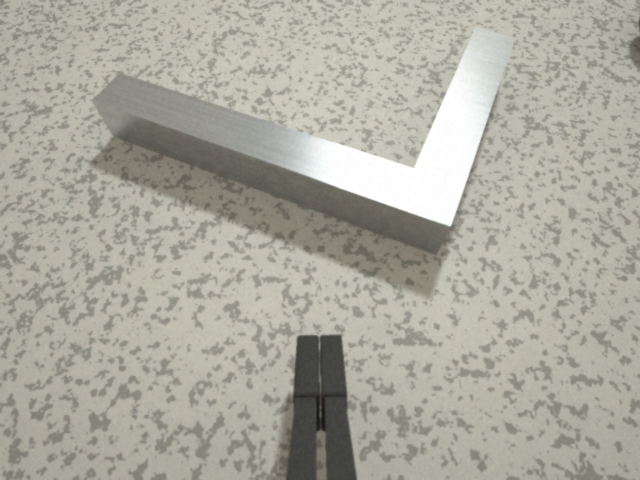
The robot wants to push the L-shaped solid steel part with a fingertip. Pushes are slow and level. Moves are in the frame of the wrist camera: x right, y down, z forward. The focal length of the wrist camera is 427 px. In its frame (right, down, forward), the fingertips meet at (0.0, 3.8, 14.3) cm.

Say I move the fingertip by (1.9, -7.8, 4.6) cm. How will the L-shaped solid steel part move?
It slides, and turns counterclockwise by about 15° (seen from above).

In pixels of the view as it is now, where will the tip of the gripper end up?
(363, 148)

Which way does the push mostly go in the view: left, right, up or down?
up
